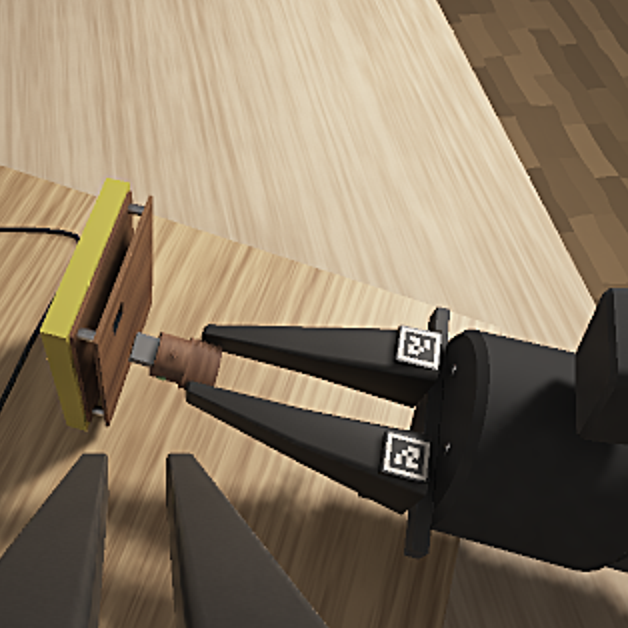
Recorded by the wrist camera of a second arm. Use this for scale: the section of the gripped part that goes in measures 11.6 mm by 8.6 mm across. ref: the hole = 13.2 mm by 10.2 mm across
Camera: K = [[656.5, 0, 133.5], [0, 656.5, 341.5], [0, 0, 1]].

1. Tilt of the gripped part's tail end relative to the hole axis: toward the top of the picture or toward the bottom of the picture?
Down
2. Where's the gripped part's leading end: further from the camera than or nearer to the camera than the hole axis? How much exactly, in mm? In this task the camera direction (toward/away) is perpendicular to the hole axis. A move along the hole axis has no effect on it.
Can't tell exactly from this view: somewhere between 27.0 mm nearer and 7.0 mm nearer. I'd look again from closer, or from another side.
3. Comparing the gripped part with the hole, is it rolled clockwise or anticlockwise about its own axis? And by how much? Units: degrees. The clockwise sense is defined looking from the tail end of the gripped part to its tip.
Can't tell exactly from this view: somewhere between 6 degrees anticlockwise and 41 degrees anticlockwise. I'd look again from closer, or from another side.
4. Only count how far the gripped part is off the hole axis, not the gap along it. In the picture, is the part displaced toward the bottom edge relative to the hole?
Yes
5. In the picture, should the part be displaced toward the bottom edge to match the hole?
No
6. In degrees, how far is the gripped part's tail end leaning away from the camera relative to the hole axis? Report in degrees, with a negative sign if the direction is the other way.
+14
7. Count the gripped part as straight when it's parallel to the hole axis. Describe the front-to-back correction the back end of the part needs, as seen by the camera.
Leaning toward the camera
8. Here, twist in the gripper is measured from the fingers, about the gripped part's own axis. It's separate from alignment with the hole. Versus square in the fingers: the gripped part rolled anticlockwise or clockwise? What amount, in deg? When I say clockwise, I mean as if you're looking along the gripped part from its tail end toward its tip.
Hard to tell from this view: somewhere between 17 degrees clockwise and 18 degrees anticlockwise. I'd look again from closer, or from another side.
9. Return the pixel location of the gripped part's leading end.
(132, 346)
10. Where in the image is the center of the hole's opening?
(118, 318)
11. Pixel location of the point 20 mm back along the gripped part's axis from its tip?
(177, 360)
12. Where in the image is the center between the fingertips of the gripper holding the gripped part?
(194, 362)
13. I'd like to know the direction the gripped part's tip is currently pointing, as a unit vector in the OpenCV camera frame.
[-0.95, -0.29, -0.08]
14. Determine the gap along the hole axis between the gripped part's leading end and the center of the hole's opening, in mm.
11.2 mm
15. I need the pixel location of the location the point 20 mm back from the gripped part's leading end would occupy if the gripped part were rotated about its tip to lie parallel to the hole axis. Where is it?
(177, 358)
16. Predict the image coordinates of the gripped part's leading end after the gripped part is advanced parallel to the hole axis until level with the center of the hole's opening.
(107, 340)
